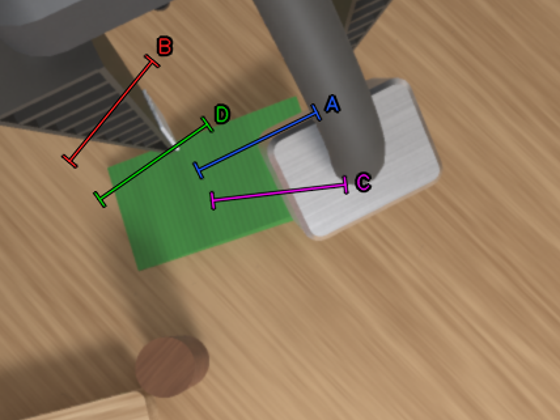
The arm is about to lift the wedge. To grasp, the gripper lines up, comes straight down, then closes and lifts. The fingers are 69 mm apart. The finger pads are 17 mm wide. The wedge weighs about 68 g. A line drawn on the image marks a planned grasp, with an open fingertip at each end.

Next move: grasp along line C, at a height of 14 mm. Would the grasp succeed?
No.
